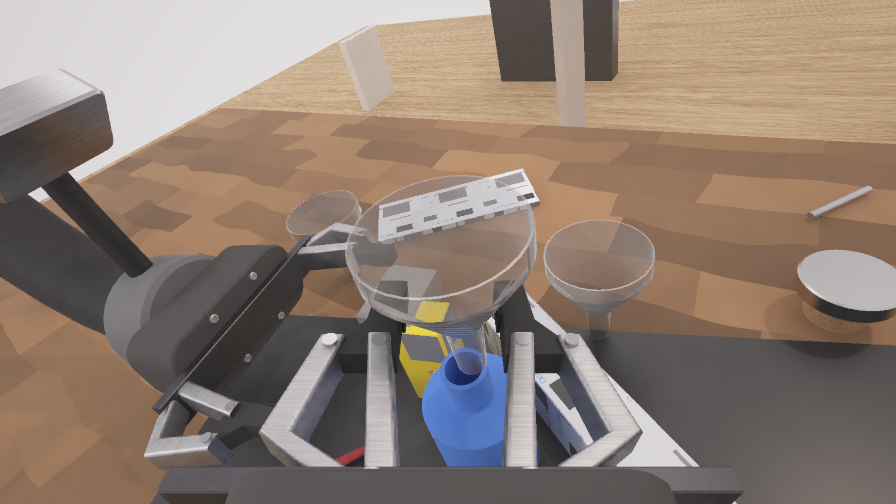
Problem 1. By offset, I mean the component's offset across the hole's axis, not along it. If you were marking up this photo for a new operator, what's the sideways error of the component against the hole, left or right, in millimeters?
Right, 4.5 mm
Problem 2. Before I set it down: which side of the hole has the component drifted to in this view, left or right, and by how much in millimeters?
Right, 4.5 millimeters
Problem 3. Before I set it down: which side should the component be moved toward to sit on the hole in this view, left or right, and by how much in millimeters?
Left, 4.5 millimeters
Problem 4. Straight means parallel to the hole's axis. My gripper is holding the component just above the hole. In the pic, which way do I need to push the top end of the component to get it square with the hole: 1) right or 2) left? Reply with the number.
2
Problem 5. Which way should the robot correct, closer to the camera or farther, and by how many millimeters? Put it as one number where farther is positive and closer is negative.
+5.7 mm
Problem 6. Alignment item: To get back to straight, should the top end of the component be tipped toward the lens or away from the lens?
The top end should be tipped 2° away from the lens.
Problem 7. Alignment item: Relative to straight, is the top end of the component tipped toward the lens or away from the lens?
The top end is tipped 2° toward the lens.
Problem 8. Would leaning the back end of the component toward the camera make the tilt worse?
Yes
